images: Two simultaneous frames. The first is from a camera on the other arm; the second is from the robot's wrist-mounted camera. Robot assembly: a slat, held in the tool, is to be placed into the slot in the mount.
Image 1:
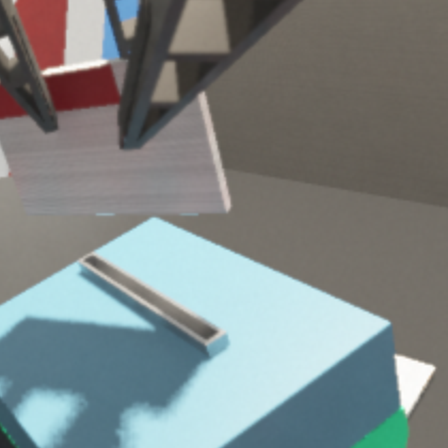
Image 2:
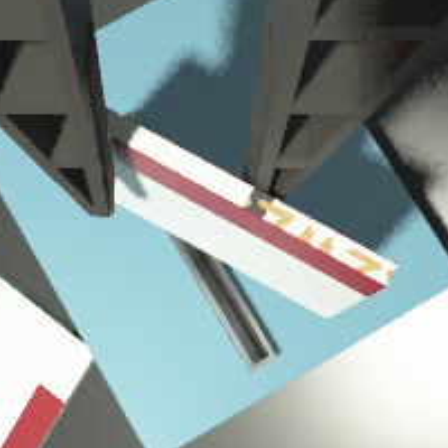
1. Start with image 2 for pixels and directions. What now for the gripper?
Twist the slat 31 degrees clockwise, as seen from its rear end. Move the slat 1 mm right and 4 mm up in the image. Then slide it straight in.
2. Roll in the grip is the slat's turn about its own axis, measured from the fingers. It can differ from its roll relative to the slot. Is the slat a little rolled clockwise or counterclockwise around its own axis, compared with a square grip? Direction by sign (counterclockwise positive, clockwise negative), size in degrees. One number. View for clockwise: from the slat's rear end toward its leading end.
-29
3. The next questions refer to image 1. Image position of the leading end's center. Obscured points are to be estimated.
(119, 211)
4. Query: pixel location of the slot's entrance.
(141, 291)
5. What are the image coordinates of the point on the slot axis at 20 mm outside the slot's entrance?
(124, 237)
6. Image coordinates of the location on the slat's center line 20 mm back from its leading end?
(100, 152)
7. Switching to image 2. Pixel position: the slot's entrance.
(189, 238)
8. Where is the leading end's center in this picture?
(187, 231)
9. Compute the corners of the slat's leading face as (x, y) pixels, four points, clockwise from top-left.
(52, 147), (335, 302), (326, 318), (43, 162)
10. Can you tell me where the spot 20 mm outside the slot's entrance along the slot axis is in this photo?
(190, 220)
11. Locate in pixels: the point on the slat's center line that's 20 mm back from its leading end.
(188, 208)
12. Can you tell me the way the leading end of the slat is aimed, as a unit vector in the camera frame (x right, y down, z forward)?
[0.00, 0.14, 0.99]
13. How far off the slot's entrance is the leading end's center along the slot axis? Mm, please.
27 mm
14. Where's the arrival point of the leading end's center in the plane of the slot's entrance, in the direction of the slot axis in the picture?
(186, 255)
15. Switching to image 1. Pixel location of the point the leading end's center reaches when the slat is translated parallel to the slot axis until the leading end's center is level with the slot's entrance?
(142, 283)
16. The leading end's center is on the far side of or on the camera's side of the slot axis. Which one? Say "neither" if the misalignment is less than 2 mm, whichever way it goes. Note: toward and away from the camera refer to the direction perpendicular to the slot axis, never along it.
far side
